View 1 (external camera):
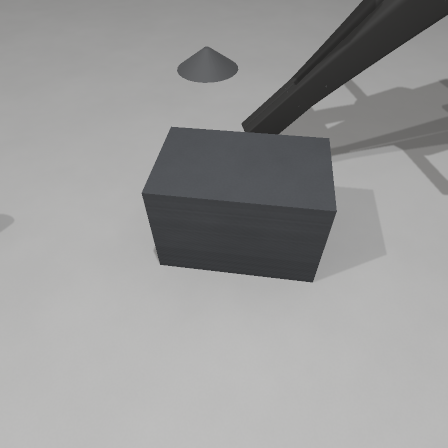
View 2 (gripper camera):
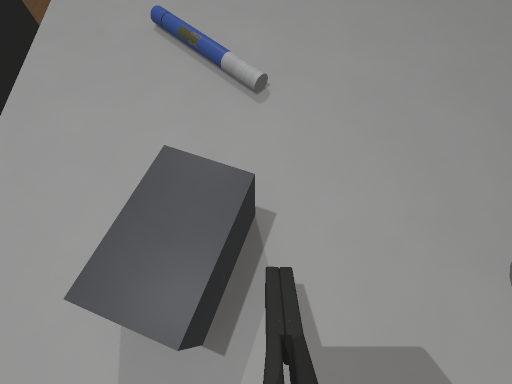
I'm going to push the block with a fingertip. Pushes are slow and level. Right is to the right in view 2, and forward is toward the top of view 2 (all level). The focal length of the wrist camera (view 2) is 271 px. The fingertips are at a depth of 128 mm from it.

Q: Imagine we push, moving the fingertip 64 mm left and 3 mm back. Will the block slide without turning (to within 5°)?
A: No
